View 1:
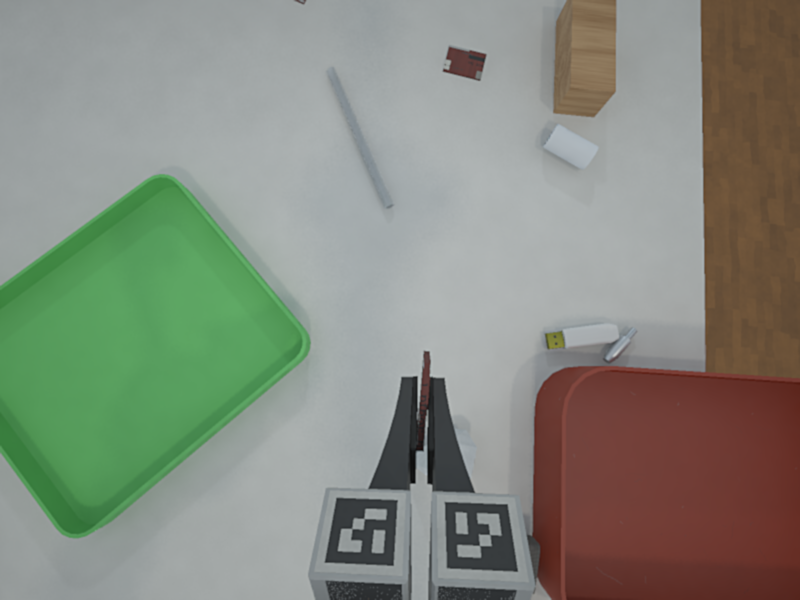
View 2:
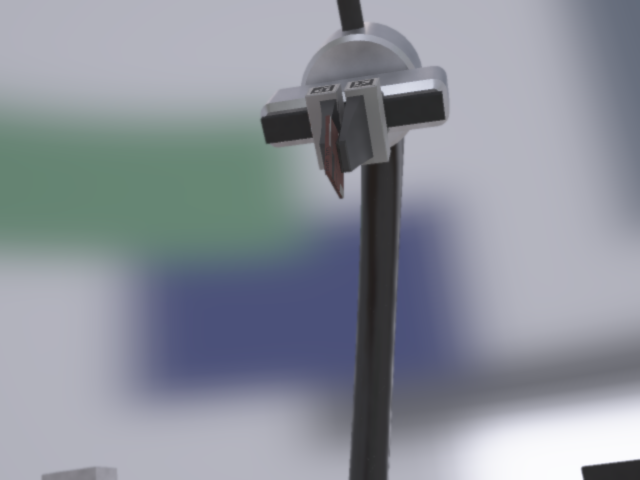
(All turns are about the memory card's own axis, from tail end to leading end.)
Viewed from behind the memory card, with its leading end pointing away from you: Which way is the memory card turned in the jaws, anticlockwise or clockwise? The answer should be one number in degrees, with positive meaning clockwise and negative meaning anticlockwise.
4
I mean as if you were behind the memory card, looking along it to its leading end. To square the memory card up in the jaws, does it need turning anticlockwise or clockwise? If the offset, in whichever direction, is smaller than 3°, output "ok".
Anticlockwise
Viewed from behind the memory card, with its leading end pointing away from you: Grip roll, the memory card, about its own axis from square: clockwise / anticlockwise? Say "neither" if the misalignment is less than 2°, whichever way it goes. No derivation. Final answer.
Clockwise
